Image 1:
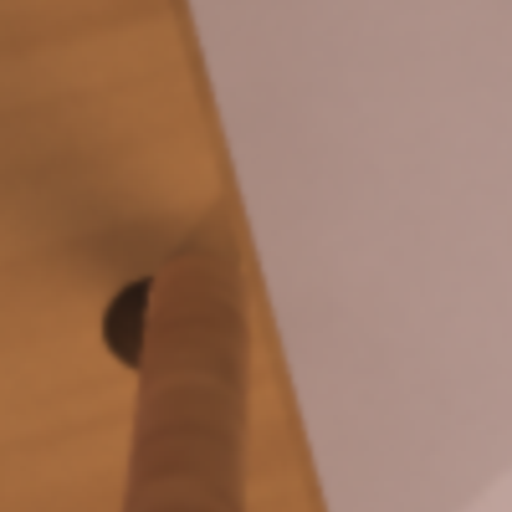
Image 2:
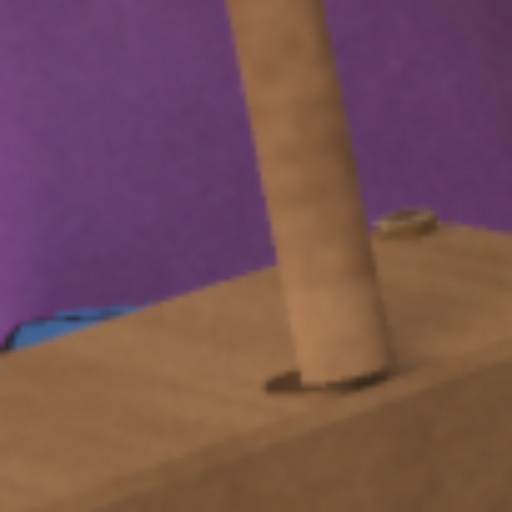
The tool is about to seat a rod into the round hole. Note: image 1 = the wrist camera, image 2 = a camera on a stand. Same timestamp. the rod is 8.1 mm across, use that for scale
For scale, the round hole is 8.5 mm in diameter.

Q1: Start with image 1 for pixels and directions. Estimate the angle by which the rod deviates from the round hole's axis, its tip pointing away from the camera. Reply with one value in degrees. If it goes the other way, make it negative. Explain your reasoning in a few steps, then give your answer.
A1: If it were straight, the rod would be seen about 26° from end-on
It's seen about 25° from end-on
Its tail end leans 26 - 25 = 1° towards the camera, so its tip points away from the camera
=> 1
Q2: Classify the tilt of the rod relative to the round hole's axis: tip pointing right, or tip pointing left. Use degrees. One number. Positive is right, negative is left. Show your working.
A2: Tip at (200, 299)
30 mm back along its center line: (185, 490)
If it were straight, that would be at (247, 490)
The difference has a component of 60.1 px left
At about 15.0 px/mm, that's 60.1 / 15.0 = 4.0 mm
Its tail end leans asin(4.0 / 30) = 8° that way, so its tip points right
=> 8
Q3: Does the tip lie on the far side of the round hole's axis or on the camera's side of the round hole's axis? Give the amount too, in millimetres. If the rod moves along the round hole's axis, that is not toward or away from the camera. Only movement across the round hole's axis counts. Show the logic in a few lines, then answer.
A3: Image 1: tip at (200, 299), round hole at (155, 325)
Image 2: tip at (348, 371), round hole at (311, 378)
Let g be the gap along the axis, d the offset away from image 1's camera, and s the offset to the right in image 1
s ≈ 3.9 mm
In image 1 it looks -1.3 mm out along the axis: 0.44 g + 0.9 d - 0.02 s = -1.3
In image 2 it looks 0.0 mm out along the axis: 0.97 g - 0.11 d - 0.24 s = 0.0
Solving: g = 0.8 mm, d = -1.7 mm
=> 1.7 mm to the camera's side
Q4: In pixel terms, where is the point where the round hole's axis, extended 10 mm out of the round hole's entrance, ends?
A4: (167, 383)
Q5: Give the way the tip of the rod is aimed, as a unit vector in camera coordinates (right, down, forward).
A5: [-0.01, -0.39, 0.92]
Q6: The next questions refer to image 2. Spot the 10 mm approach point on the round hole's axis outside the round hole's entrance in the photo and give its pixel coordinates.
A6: (292, 267)
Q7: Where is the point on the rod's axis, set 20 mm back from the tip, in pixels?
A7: (303, 143)
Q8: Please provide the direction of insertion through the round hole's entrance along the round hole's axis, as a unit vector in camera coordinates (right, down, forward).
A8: [0.15, 0.99, 0.08]
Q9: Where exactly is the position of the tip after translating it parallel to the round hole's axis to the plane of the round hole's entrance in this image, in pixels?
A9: (349, 379)
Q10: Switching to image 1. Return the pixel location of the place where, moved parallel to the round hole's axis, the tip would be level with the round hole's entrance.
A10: (199, 295)
